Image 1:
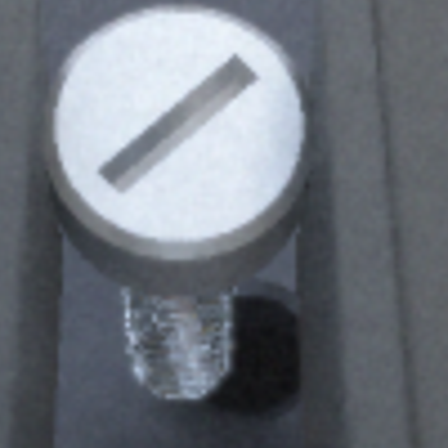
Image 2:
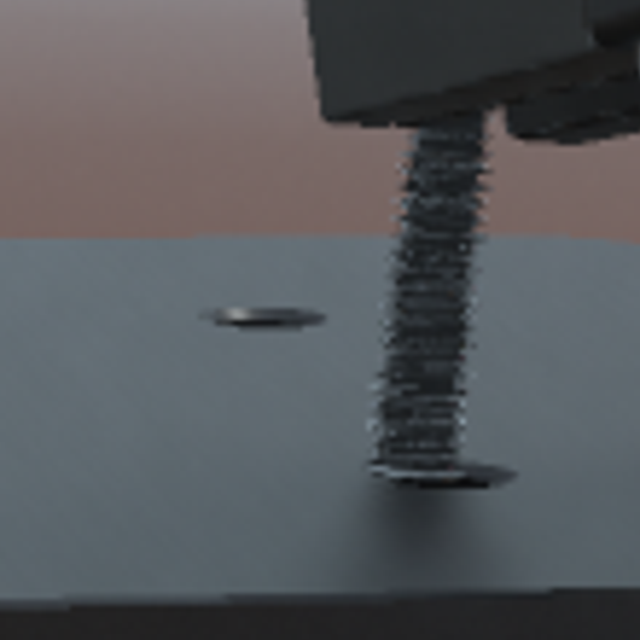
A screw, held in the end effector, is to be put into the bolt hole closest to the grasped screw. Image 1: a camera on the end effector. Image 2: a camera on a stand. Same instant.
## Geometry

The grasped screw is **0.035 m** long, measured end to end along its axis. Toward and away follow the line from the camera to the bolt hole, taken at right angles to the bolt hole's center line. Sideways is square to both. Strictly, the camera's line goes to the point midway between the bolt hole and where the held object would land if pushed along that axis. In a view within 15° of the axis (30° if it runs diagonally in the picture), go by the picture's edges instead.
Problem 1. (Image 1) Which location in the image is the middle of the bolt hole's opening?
(247, 350)
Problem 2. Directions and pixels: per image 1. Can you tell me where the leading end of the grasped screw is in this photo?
(179, 352)
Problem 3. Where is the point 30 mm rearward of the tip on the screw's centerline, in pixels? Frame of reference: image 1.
(179, 169)
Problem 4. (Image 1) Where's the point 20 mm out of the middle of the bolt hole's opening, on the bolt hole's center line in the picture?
(201, 236)
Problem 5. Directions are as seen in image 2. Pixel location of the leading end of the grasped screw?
(411, 475)
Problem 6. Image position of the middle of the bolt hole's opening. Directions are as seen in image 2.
(444, 475)
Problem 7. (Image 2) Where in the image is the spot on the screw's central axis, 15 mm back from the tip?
(440, 215)
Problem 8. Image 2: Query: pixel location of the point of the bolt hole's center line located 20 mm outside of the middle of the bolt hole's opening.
(452, 131)
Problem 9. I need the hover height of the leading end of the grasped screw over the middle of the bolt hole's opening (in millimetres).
1 mm
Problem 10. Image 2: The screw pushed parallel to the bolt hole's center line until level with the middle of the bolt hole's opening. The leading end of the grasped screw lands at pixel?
(411, 484)
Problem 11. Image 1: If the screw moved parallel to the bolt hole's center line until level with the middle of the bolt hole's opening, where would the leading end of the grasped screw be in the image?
(180, 354)
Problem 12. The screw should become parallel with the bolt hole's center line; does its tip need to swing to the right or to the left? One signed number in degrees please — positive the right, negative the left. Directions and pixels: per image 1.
7.4
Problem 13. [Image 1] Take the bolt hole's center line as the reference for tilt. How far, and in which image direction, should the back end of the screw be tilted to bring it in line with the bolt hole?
7.4° to the left
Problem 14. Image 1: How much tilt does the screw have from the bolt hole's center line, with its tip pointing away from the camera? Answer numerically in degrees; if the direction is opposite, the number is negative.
4.2
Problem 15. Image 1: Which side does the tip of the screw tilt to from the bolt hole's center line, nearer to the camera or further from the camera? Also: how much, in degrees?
Further, 4.2°
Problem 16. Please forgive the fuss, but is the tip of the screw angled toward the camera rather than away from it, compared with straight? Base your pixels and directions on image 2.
Yes
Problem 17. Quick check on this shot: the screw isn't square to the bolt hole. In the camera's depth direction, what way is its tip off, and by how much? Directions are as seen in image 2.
Toward the camera, 6.9°
